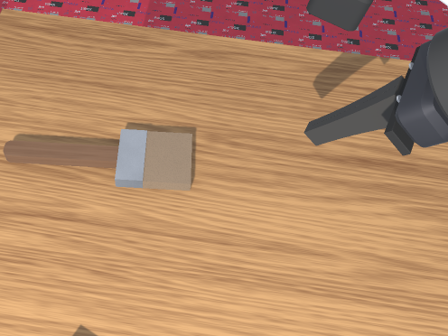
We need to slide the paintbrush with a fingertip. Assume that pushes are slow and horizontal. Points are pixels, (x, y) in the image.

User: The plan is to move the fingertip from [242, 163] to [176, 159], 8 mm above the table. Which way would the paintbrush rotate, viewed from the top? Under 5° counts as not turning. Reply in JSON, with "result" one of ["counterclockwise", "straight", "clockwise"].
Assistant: {"result": "straight"}
